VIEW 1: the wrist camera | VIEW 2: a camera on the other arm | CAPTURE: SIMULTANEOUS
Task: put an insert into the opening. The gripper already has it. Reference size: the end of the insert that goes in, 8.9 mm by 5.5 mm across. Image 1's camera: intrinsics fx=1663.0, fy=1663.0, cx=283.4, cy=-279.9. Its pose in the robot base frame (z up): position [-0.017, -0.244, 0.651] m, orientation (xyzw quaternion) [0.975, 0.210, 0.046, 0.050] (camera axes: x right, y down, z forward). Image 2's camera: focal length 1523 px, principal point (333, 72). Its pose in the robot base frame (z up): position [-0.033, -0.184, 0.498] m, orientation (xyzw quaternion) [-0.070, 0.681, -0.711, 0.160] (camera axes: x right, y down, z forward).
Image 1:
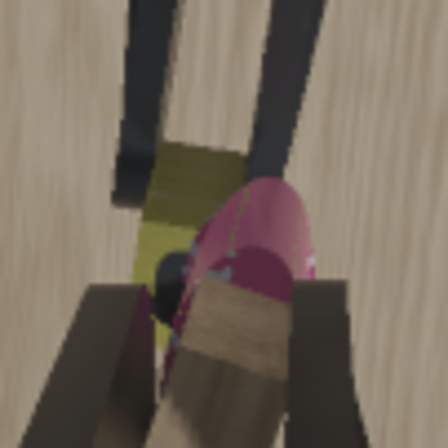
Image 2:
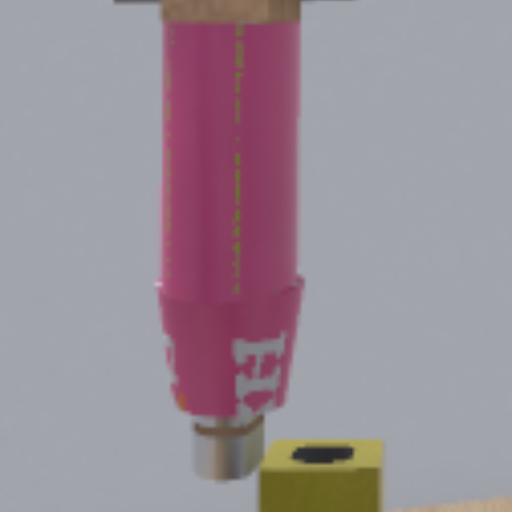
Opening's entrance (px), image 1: (179, 289)
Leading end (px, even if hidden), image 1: (260, 224)
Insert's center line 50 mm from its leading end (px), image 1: (220, 398)
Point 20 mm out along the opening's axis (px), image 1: (161, 376)
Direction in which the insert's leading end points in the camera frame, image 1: [0.05, 0.02, 1.00]
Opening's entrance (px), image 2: (323, 453)
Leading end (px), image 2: (228, 466)
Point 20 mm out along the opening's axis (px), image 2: (318, 246)
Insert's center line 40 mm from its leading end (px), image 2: (233, 26)
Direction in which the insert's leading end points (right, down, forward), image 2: [-0.01, 1.00, 0.06]
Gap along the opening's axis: 0.8 mm
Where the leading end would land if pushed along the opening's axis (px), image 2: (229, 475)
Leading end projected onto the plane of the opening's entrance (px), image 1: (260, 221)
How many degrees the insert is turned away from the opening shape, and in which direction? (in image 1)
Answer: 9.6° clockwise
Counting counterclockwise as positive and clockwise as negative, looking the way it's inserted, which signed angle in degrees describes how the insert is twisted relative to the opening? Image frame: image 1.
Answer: -9.6°
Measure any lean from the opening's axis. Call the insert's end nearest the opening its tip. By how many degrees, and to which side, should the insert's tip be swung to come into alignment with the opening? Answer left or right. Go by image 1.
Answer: 2.5 degrees, left
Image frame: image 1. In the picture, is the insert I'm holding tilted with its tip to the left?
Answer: No
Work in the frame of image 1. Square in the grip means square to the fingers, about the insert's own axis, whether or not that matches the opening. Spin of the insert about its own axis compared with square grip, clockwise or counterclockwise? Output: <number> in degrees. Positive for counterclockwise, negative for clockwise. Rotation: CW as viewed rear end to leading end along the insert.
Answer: -19.7
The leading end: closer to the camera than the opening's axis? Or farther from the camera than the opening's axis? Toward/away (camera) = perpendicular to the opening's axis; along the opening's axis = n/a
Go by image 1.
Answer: Closer
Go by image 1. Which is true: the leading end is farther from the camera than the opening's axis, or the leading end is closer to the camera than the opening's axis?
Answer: Closer
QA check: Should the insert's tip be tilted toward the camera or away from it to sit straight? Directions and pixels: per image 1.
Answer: The tip should be tilted 6.6° toward the camera.
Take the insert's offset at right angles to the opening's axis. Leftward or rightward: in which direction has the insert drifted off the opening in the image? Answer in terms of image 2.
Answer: Leftward
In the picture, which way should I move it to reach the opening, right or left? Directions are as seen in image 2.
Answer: right
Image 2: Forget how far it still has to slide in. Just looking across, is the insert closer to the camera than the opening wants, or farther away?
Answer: closer
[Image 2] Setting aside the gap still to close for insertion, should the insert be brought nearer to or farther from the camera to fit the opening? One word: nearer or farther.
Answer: farther
